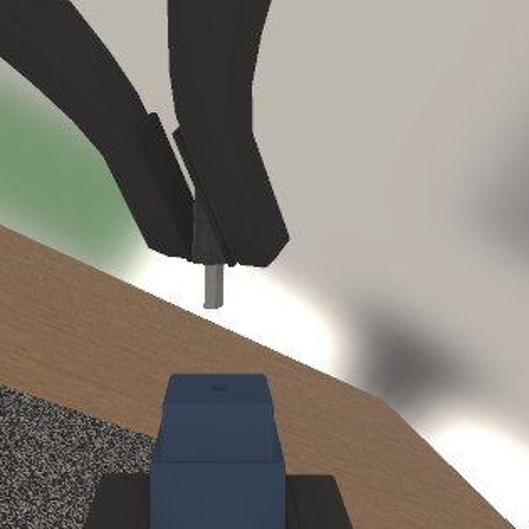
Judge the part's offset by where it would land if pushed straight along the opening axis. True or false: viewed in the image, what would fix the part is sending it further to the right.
True
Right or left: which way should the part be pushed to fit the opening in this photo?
It should be pushed to the right.
